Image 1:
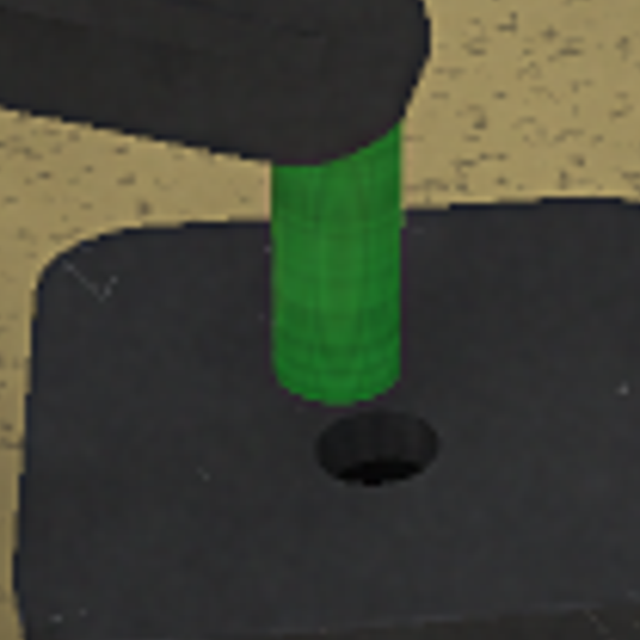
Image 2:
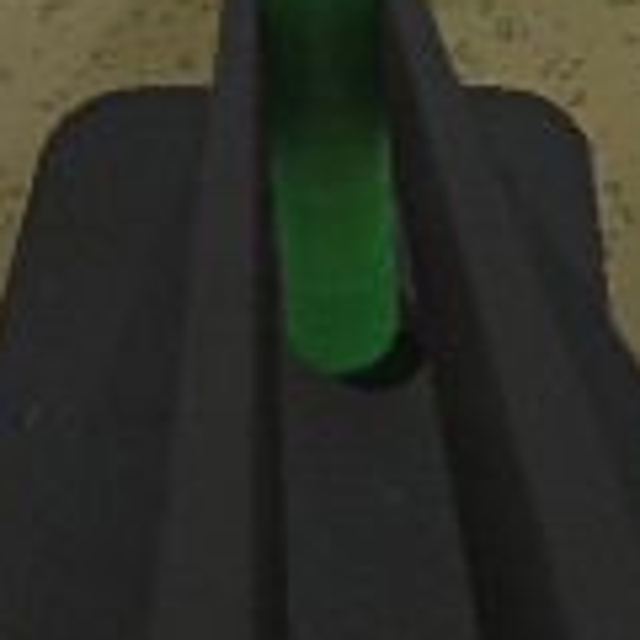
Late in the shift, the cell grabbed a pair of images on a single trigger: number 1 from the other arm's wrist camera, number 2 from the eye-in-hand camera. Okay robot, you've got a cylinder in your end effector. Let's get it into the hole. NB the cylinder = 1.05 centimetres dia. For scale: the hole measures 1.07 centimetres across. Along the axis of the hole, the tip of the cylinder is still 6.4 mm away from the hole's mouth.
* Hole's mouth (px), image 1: (377, 447)
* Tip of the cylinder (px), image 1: (336, 367)
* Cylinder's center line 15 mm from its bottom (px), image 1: (337, 212)
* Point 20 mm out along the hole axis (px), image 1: (357, 247)
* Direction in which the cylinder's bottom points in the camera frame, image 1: [-0.10, 0.77, 0.63]
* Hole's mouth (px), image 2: (376, 338)
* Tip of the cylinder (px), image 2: (342, 321)
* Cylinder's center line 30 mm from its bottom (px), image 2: (324, 70)
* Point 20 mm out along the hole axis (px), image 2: (370, 197)
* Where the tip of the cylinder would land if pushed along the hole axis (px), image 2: (345, 365)
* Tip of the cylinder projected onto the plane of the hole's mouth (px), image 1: (343, 429)
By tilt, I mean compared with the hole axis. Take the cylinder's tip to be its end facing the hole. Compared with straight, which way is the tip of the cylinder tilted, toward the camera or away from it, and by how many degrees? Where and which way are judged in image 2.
Toward the camera, 5.3°
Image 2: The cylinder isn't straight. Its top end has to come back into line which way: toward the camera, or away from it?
toward
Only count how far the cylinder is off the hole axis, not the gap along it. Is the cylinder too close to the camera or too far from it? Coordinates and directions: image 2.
Too close
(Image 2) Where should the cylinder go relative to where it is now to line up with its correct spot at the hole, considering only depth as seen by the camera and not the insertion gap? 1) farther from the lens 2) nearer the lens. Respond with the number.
1
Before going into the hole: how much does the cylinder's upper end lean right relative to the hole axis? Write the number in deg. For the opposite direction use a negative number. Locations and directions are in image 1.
5.3
